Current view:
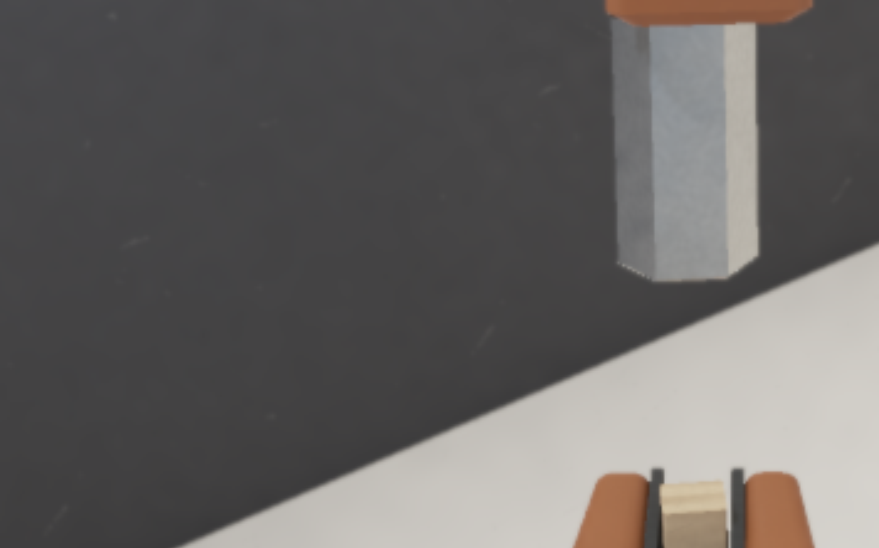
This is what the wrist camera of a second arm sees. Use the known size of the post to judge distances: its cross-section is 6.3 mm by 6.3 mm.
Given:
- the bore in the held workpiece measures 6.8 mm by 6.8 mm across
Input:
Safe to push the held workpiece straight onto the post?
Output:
Yes. It's lined up and straight, so slide it straight on.
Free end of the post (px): [693, 497]
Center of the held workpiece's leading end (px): [688, 261]
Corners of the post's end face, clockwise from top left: [660, 484], [722, 480], [727, 509], [662, 514]
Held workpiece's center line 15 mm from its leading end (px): [685, 110]
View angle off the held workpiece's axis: 71°
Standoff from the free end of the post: 24.6 mm
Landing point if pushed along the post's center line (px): [693, 497]
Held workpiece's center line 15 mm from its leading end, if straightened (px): [685, 110]
